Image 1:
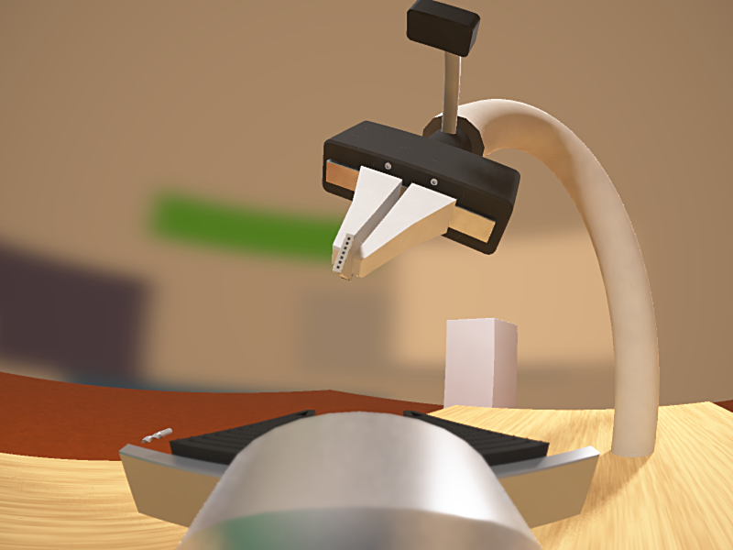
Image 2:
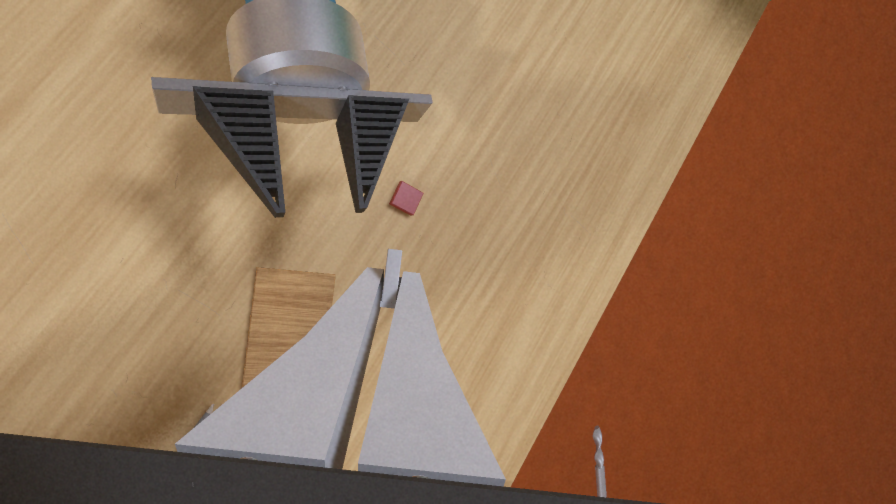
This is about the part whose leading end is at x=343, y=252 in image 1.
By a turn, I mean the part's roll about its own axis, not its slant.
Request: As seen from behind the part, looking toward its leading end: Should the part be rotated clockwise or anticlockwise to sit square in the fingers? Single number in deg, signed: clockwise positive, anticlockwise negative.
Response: -5

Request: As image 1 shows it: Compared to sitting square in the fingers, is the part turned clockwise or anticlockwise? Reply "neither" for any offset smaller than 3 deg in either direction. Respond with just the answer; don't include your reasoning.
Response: anticlockwise

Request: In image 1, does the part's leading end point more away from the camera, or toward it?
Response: toward

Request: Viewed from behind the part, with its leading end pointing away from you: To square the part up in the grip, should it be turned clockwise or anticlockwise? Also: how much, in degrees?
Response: anticlockwise, 5 deg

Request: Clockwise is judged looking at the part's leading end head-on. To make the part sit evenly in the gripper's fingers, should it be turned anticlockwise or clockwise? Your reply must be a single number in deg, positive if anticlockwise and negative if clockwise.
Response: -5
